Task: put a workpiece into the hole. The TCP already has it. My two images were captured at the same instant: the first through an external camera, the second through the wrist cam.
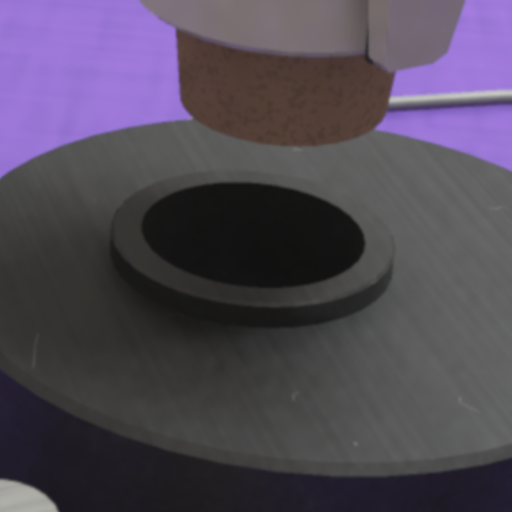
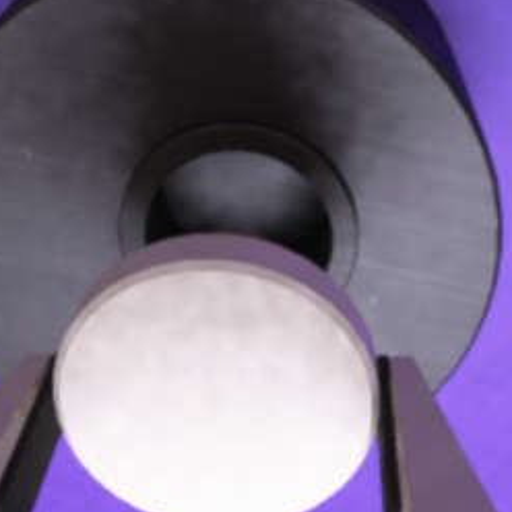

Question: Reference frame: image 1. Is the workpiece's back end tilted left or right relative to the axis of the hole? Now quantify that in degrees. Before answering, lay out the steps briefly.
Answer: Leading end at [283, 99]
10 mm back along its center line: [289, 30]
If it were straight, that would be at [290, 29]
The difference has a component of 1.3 px left
At about 7.63 px/mm, that's 1.3 / 7.63 = 0.2 mm
Its back end leans asin(0.2 / 10) = 1° that way, so its leading end points right
=> 1° left
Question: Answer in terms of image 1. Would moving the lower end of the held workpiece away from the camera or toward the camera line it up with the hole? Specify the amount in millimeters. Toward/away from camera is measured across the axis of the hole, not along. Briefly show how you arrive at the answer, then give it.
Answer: Image 1: leading end at [283, 99], hole at [253, 232]
Image 2: leading end at [231, 317], hole at [239, 241]
Let g be the gap along the axis, d the offset away from image 1's camera, and s the offset to the right in image 1
s ≈ 2.3 mm
In image 1 it looks 18.0 mm out along the axis: 0.89 g + 0.46 d = 18.0
In image 2 it looks 0.5 mm across the axis (right is positive): 0.91 d - 0.41 s = 0.5
Solving: g = 19.4 mm, d = 1.6 mm
=> 1.6 mm toward
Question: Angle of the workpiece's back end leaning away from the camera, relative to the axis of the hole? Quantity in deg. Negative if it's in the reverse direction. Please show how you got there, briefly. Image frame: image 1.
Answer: Leading end at [283, 99]
10 mm back along its center line: [289, 30]
If it were straight, that would be at [290, 29]
The difference has a component of 0.6 px toward the camera
At about 2.85 px/mm, that's 0.6 / 2.85 = 0.2 mm
Its back end leans asin(0.2 / 10) = 1° that way, so its leading end points away from the camera
=> -1
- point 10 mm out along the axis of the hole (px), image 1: [259, 167]
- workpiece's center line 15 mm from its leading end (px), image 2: [223, 370]
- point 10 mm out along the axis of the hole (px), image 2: [235, 270]
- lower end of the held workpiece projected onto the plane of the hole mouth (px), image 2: [240, 256]
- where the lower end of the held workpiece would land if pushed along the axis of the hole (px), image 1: [270, 228]
